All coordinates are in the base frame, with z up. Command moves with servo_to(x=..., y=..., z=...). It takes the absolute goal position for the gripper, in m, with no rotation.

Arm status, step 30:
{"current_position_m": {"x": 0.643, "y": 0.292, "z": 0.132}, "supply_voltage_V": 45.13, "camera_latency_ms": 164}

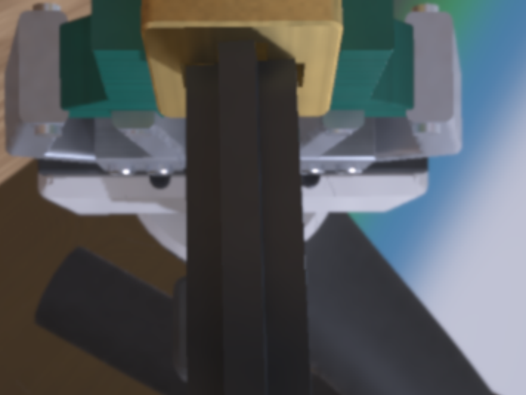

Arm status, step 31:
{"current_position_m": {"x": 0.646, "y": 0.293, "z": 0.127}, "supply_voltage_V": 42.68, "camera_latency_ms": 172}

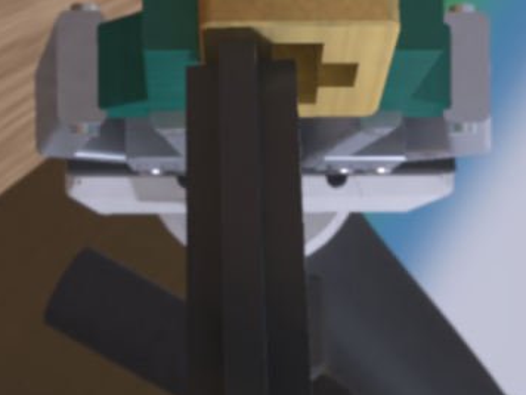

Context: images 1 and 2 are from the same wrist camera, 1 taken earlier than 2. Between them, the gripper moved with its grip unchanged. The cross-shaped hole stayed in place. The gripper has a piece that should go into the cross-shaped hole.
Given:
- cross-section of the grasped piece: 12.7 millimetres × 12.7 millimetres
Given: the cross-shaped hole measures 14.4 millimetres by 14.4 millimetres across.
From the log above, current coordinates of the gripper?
{"x": 0.646, "y": 0.293, "z": 0.127}
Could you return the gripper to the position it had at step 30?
servo_to(x=0.643, y=0.292, z=0.132)
